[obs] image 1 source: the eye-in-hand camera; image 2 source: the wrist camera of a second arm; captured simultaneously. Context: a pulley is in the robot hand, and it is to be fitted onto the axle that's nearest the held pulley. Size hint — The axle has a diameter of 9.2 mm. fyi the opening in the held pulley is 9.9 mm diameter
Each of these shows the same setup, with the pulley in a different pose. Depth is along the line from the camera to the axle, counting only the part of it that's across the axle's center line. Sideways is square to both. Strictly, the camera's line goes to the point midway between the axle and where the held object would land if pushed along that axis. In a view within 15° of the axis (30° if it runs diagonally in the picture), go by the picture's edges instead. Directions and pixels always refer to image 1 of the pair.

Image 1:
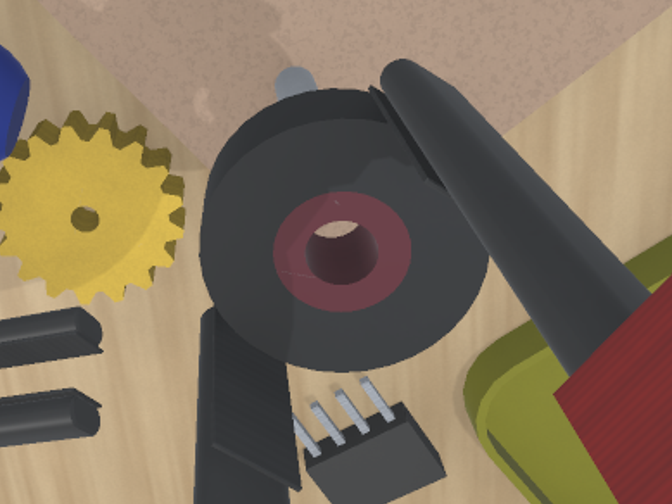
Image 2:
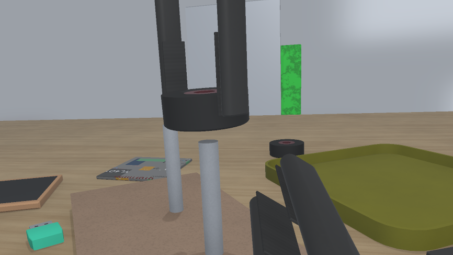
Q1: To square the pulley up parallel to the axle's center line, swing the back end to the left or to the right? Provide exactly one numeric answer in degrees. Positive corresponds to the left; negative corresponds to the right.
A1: -2

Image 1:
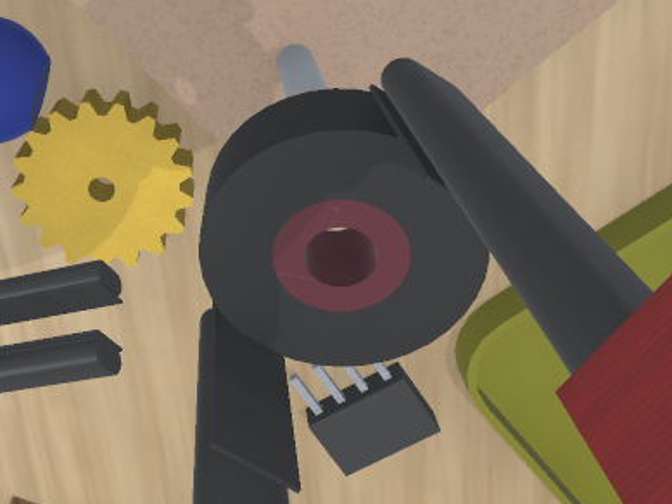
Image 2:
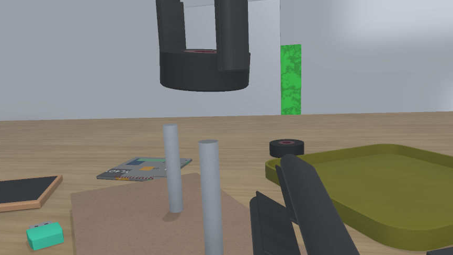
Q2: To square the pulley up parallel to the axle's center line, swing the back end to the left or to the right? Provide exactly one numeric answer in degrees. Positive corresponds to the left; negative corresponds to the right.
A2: -6

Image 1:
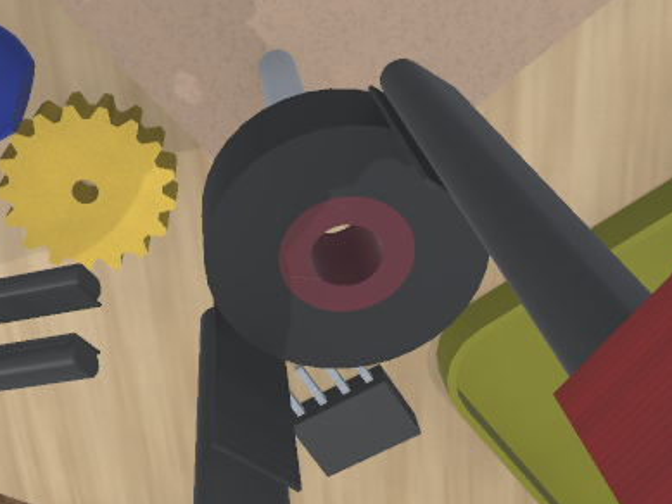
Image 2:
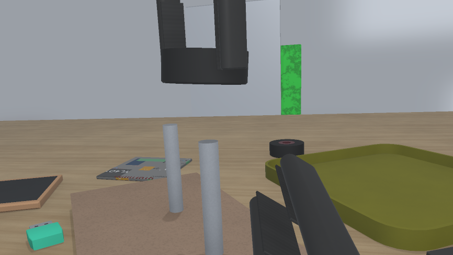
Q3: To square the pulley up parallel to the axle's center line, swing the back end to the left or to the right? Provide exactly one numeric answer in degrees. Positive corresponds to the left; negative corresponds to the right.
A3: 2

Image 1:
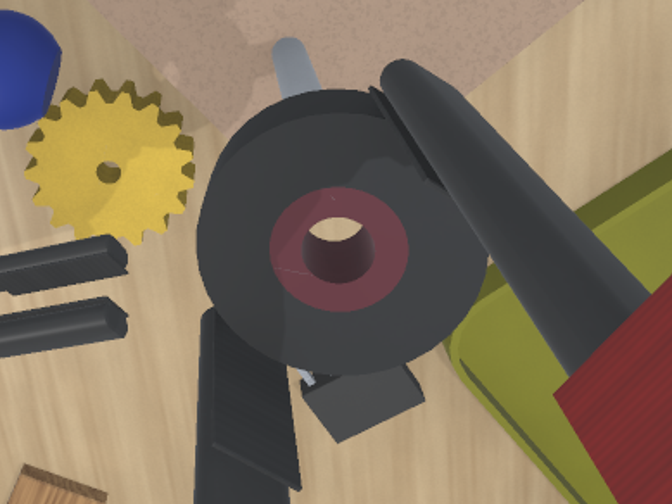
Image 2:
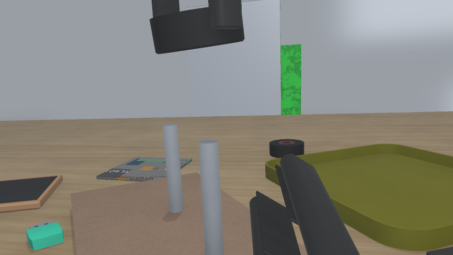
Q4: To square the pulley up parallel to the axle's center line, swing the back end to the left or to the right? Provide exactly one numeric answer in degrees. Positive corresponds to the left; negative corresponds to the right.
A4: -4

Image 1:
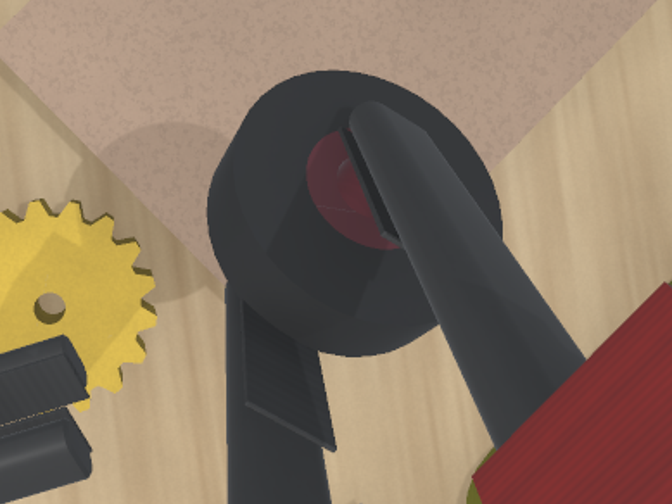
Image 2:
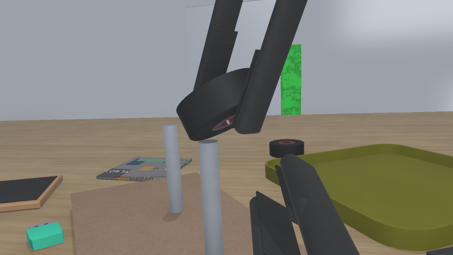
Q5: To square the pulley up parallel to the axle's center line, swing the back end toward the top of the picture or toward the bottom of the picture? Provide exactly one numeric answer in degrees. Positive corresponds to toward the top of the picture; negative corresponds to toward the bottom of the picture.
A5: -31

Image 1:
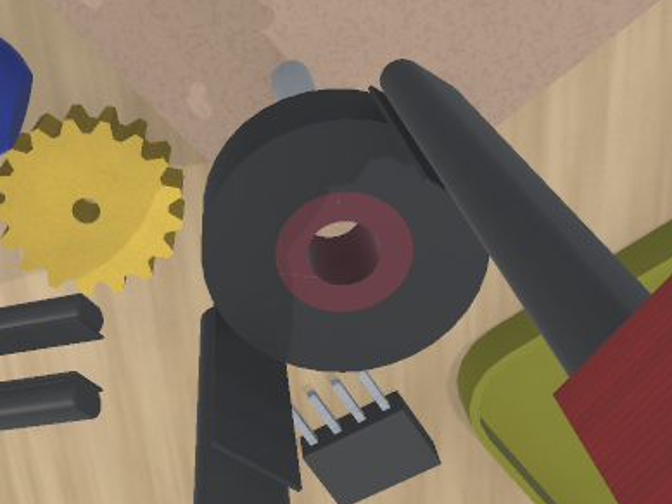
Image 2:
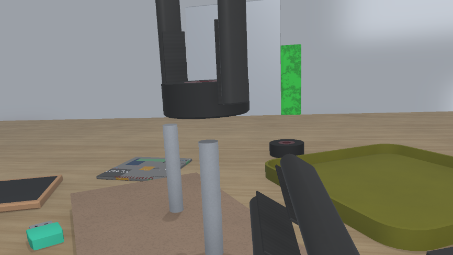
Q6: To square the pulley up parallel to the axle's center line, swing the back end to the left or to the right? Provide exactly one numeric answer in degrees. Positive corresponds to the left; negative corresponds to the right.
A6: 0
